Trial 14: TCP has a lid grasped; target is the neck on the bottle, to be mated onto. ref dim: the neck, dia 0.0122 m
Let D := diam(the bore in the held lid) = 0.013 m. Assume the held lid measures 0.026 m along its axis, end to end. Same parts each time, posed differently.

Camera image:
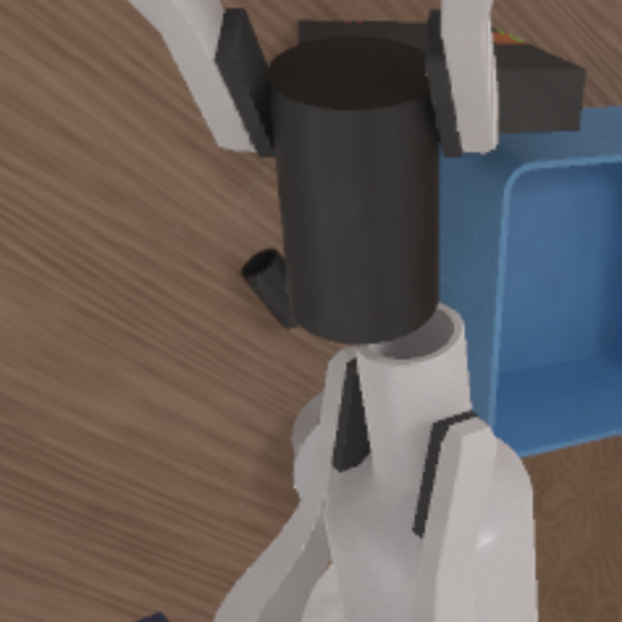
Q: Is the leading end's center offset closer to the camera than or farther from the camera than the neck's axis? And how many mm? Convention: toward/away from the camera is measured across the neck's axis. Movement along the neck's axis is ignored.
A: Closer, 2.2 mm
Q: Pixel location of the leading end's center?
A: (365, 299)
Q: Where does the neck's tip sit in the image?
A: (408, 330)
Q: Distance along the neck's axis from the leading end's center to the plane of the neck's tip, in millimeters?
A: 6.6 mm

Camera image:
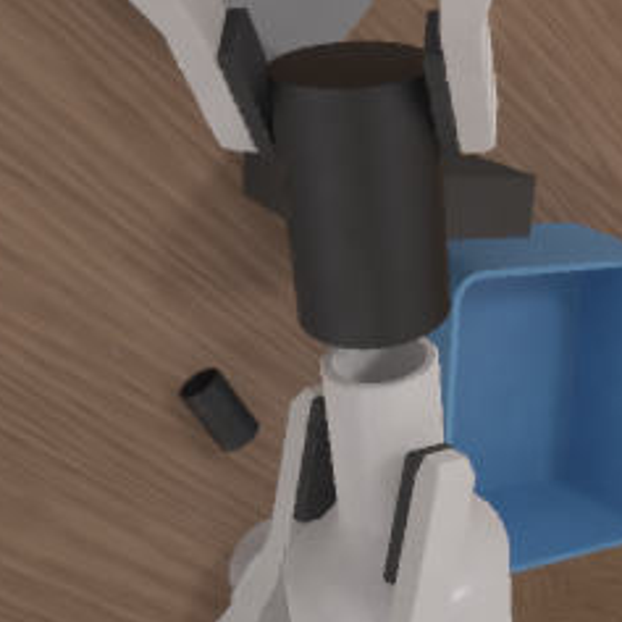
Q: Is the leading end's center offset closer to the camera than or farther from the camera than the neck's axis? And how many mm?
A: 0.0 mm
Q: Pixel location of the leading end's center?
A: (375, 312)
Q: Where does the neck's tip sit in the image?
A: (379, 357)
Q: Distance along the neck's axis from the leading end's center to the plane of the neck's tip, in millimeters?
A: 5.4 mm

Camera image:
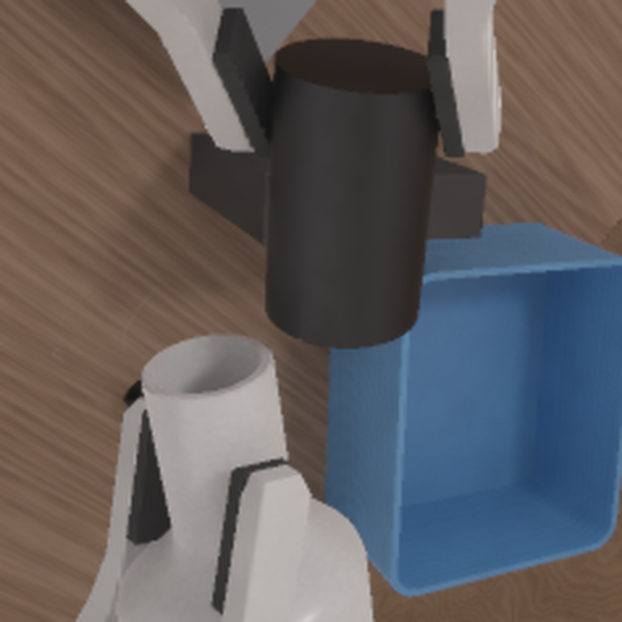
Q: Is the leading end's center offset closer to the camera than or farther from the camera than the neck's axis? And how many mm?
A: Farther, 4.7 mm
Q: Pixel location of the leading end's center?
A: (342, 309)
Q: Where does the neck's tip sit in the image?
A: (207, 364)
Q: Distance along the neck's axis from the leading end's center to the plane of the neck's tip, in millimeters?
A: 1.3 mm

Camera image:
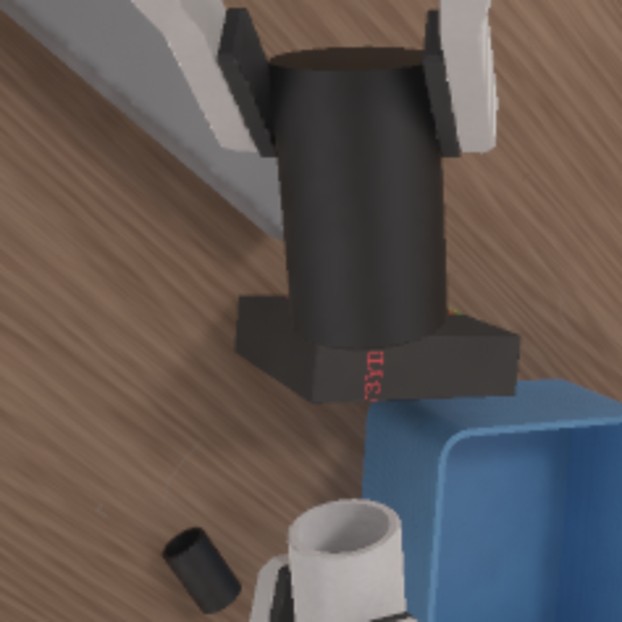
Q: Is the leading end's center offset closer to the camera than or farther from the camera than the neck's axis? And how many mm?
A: Closer, 3.2 mm
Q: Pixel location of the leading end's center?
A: (370, 320)
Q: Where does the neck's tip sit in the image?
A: (344, 527)
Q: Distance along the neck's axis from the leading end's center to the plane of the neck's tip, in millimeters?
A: 25.4 mm

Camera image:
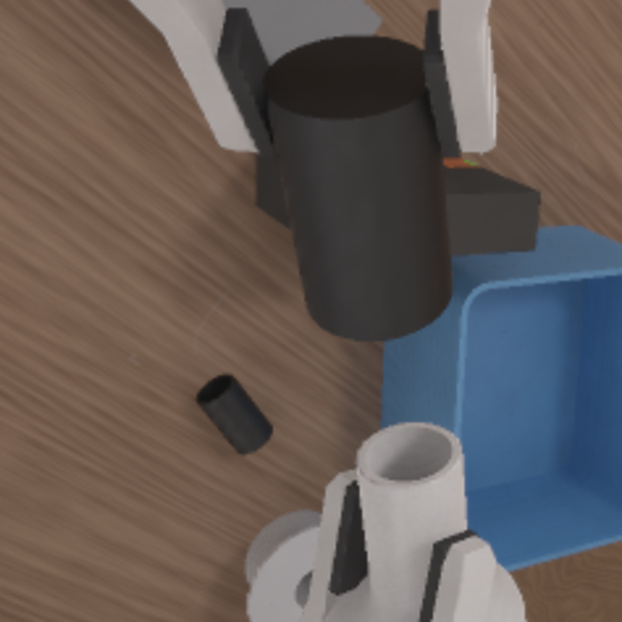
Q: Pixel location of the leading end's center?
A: (380, 293)
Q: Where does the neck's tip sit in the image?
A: (409, 453)
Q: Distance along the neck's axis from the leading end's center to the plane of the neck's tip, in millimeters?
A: 21.4 mm

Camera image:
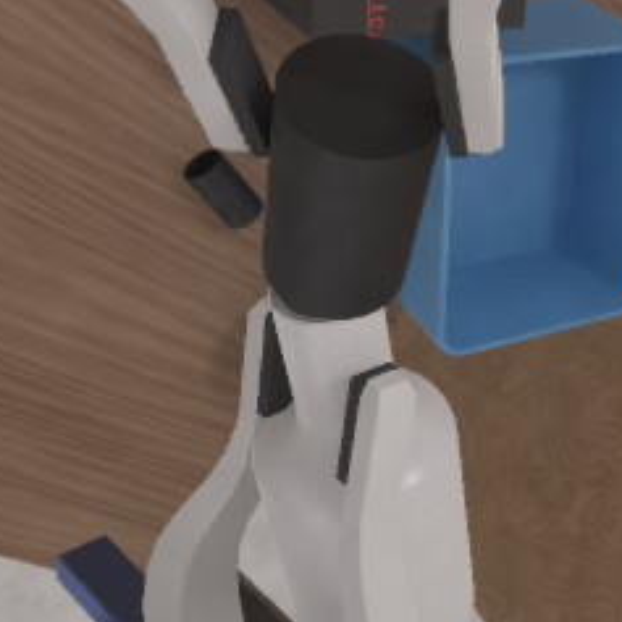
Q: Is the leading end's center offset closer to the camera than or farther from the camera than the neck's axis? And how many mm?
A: Closer, 0.6 mm
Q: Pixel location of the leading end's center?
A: (335, 261)
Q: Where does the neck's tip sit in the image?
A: (324, 286)
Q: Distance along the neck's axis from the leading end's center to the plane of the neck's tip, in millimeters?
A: 3.8 mm

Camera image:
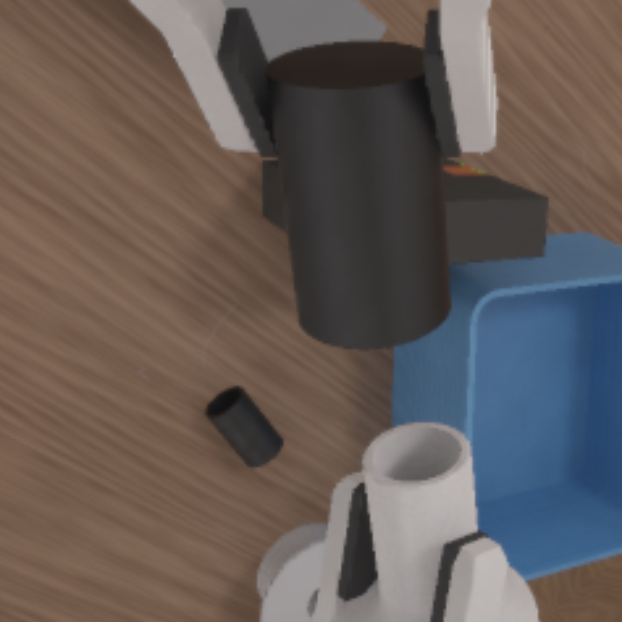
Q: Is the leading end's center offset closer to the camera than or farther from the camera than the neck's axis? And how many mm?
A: Closer, 1.4 mm
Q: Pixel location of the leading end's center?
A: (375, 312)
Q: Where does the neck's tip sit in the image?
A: (416, 453)
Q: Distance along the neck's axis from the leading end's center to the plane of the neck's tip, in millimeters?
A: 19.7 mm

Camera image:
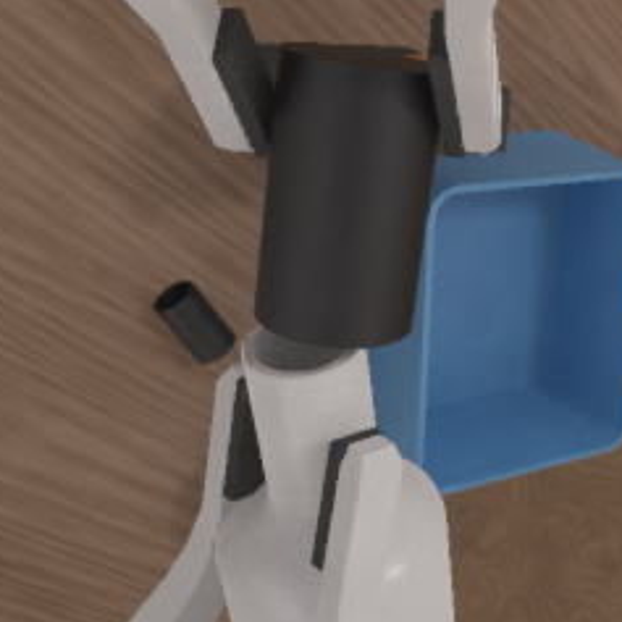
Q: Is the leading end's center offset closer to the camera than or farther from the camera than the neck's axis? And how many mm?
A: Closer, 1.1 mm
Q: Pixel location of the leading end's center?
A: (333, 320)
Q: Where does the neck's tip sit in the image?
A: (303, 340)
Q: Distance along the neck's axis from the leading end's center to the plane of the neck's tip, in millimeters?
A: 2.7 mm
